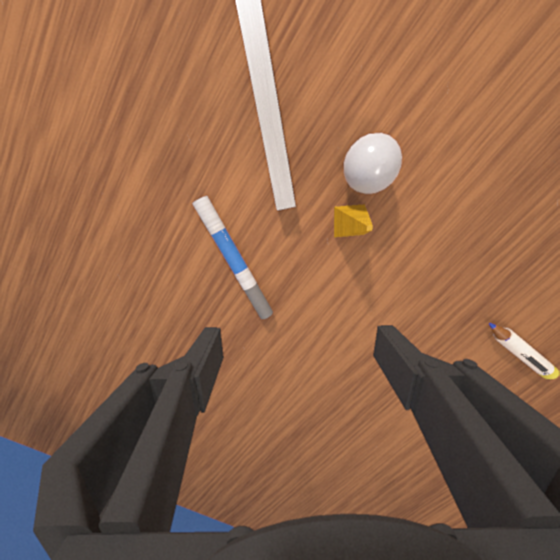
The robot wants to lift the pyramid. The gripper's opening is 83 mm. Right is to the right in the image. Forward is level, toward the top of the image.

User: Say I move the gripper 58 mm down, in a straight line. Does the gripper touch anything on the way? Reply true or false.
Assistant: false

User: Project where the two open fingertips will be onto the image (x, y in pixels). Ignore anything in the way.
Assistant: (239, 298) and (345, 297)

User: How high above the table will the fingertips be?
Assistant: 81 mm

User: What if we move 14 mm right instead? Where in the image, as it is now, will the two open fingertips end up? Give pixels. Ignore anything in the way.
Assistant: (248, 342) and (400, 340)

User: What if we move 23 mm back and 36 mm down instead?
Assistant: (237, 340) and (351, 338)
